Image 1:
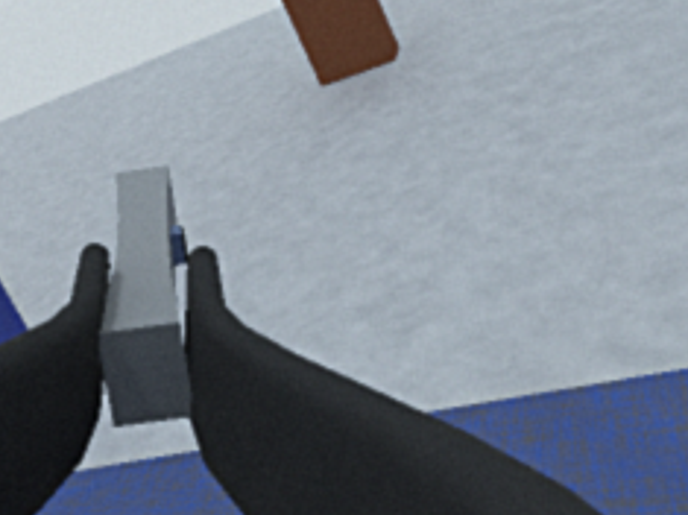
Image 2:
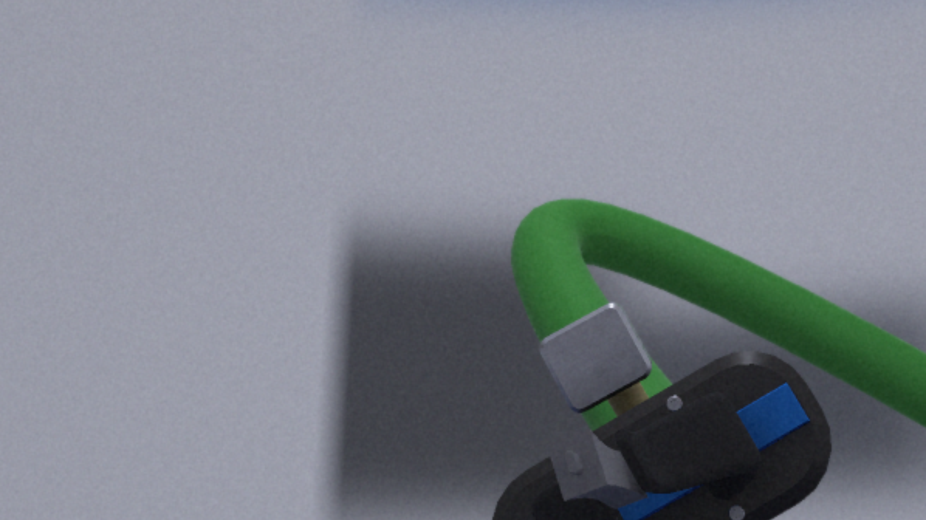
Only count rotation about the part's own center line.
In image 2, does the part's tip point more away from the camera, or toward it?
toward
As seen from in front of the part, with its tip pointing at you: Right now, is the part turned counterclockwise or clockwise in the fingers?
clockwise
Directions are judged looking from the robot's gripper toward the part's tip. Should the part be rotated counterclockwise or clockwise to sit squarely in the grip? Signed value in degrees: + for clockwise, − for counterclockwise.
9.9
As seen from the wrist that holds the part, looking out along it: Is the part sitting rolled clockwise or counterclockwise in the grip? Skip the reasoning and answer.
counterclockwise
